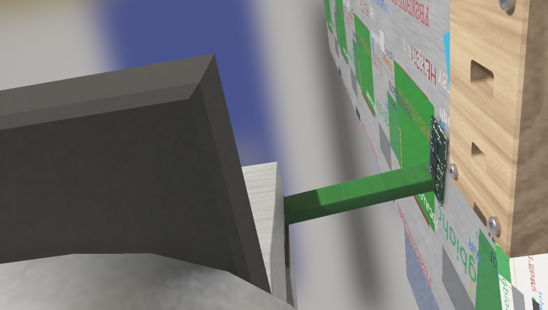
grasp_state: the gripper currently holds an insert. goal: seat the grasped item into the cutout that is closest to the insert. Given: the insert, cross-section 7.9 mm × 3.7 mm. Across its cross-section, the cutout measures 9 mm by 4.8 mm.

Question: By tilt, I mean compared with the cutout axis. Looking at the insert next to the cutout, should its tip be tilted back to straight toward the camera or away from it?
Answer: Its tip should be tilted back away from the camera.

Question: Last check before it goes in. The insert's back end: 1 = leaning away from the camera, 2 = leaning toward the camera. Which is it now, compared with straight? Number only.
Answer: 1

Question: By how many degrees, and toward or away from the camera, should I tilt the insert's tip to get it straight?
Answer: 4 degrees, away from the camera.

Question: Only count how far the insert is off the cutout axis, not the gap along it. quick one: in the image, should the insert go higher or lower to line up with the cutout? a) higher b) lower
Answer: a

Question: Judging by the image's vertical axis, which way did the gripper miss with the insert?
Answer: Down

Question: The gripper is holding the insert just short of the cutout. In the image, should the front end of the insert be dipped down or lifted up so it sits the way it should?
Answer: down

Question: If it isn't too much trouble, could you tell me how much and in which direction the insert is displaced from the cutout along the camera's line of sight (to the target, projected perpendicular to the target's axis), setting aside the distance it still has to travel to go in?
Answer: 3 mm toward the camera

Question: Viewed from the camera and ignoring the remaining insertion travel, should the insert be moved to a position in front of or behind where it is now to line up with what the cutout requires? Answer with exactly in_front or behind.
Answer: behind

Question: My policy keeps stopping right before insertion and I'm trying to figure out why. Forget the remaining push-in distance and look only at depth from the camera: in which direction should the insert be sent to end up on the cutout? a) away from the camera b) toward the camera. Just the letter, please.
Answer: a
